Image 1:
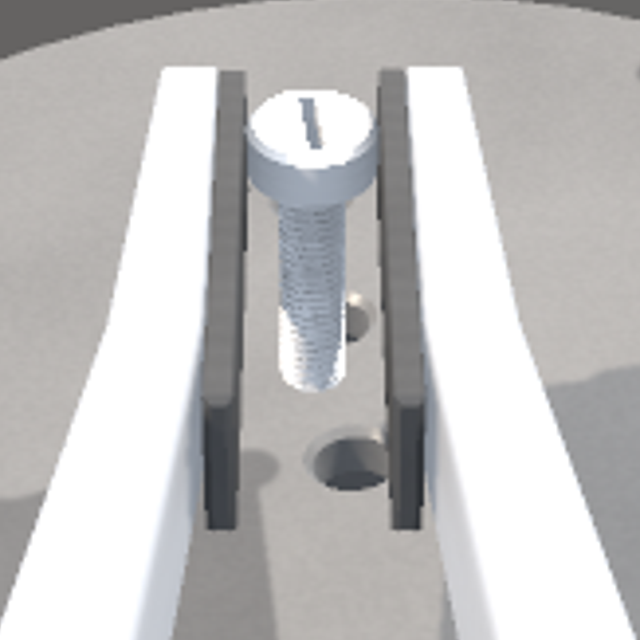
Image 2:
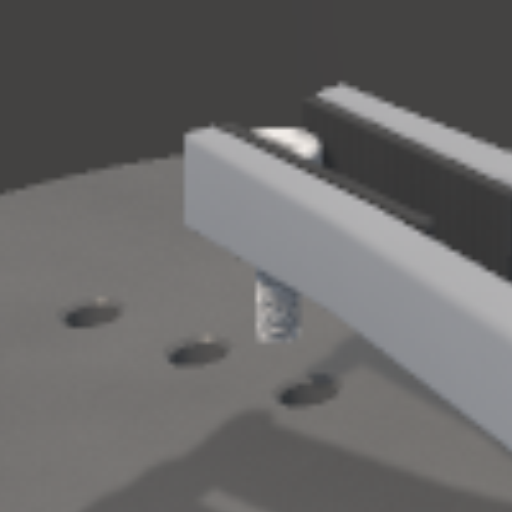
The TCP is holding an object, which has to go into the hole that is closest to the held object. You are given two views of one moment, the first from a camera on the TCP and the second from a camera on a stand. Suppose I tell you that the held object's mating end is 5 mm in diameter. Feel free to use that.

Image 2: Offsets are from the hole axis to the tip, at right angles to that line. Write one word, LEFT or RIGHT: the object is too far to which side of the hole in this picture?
LEFT

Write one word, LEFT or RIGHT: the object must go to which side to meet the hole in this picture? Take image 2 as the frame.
RIGHT

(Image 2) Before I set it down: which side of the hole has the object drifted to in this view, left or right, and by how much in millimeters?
Left, 2.7 millimeters

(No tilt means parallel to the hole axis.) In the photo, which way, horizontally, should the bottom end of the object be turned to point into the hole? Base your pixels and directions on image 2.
Right

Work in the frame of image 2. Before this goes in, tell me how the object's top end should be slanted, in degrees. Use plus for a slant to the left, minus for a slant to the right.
+5°

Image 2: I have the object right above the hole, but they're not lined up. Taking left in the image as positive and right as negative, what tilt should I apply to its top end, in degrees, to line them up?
5°

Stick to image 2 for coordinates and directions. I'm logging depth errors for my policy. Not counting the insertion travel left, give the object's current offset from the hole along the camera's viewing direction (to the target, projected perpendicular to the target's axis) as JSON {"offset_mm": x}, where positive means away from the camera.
{"offset_mm": -0.6}
